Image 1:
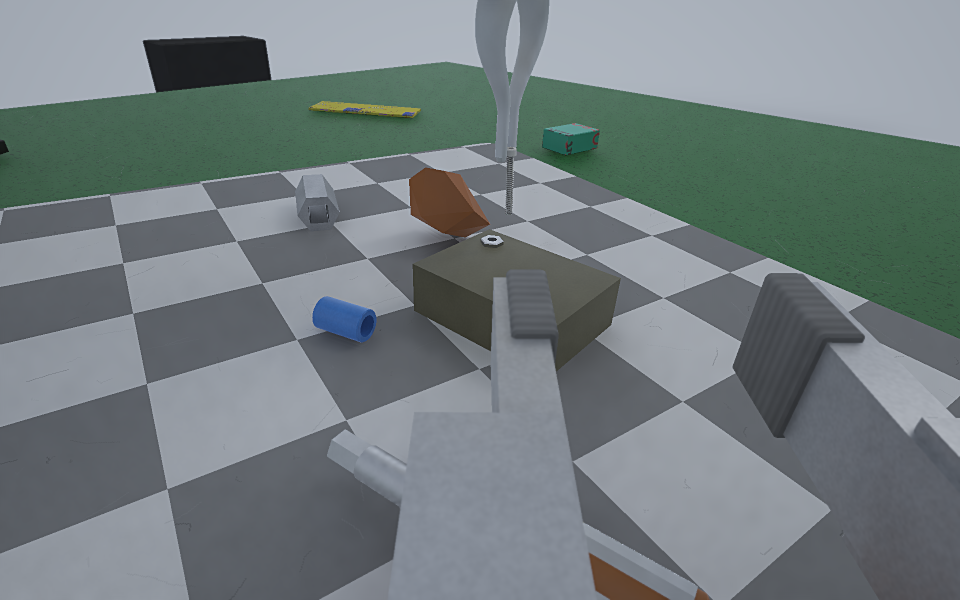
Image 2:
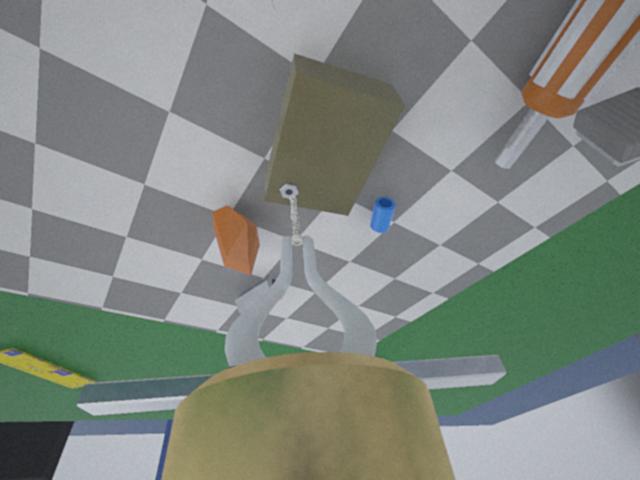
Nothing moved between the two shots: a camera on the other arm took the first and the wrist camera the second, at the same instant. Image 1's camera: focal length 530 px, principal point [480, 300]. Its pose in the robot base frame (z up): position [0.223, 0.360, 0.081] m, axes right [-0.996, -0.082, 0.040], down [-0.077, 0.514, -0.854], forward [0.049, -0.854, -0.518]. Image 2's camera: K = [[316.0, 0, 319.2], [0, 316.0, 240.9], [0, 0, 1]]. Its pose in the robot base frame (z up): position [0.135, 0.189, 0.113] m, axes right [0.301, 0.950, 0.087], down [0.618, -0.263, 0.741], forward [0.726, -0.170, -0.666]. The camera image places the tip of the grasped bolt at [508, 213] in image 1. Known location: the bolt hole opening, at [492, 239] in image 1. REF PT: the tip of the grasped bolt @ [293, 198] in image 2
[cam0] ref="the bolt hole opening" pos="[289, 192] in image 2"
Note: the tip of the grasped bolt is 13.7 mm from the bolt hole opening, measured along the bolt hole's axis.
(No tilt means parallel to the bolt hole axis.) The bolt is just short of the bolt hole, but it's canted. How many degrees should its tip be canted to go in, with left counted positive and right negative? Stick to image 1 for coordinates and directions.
+3°

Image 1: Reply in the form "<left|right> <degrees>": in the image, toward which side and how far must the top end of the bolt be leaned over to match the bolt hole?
right 3

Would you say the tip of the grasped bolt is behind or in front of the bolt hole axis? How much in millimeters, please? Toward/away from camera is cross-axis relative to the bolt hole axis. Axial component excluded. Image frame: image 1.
4.3 mm in front

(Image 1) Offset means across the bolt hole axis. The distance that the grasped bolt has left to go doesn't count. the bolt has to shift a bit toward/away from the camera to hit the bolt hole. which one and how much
away, 4.3 mm

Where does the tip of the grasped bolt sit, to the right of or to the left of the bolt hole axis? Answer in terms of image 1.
right

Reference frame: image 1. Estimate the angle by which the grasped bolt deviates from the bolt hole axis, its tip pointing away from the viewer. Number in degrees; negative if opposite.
+1
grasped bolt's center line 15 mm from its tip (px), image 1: [509, 177]
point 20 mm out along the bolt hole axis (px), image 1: [494, 194]
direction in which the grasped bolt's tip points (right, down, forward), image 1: [0.01, 0.85, 0.53]
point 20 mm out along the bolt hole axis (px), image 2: [290, 219]
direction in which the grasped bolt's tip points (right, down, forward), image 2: [-0.12, -0.76, 0.64]
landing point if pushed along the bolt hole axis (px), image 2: [292, 180]
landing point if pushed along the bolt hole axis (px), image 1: [506, 244]
